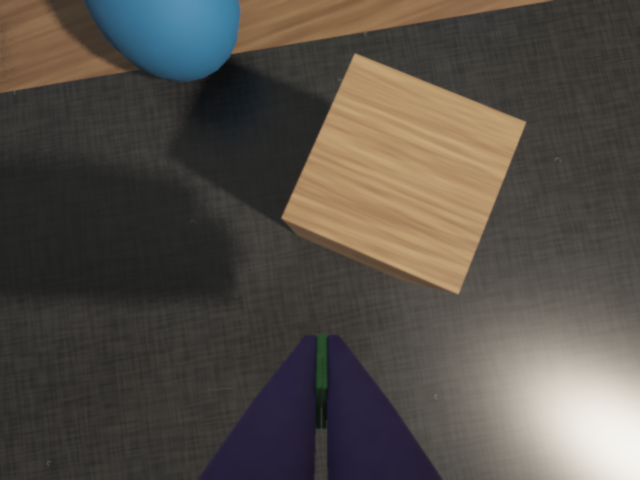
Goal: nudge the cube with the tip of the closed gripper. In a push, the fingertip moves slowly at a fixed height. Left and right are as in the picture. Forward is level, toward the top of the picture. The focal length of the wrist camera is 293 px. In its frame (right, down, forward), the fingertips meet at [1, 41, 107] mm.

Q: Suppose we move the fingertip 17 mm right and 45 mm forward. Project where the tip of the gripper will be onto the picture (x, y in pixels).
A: [367, 229]

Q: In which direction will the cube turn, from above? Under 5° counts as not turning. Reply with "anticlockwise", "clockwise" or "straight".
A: straight
